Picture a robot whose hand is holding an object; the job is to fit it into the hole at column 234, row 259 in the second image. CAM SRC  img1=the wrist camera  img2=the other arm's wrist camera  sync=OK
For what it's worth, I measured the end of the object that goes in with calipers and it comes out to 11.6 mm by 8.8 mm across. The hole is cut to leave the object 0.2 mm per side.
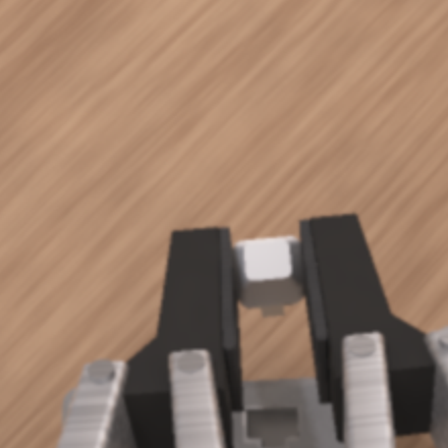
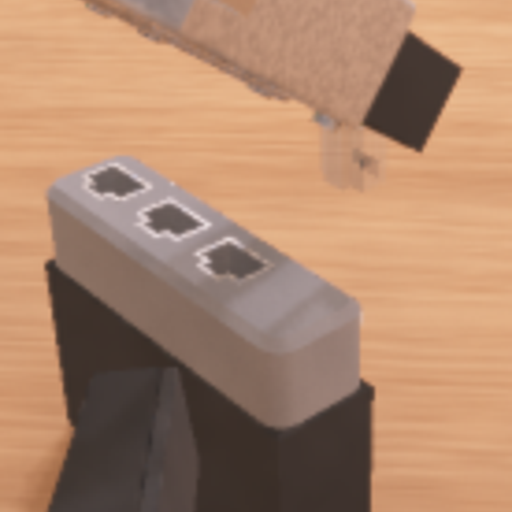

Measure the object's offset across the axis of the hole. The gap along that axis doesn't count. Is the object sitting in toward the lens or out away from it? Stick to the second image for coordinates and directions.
out

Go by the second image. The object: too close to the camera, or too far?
Too far
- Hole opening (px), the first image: [272, 423]
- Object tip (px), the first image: [271, 292]
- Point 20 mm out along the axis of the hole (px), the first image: [270, 418]
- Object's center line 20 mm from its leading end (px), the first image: [269, 273]
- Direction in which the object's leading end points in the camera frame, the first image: [0.05, 0.29, 0.95]
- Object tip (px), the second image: [353, 177]
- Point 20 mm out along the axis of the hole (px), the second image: [229, 167]
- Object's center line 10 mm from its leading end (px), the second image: [354, 132]
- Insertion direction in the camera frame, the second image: [-0.02, 0.81, 0.59]
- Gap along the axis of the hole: 7.4 mm
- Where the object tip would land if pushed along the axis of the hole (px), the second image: [353, 209]
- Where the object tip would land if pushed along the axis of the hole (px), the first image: [272, 299]
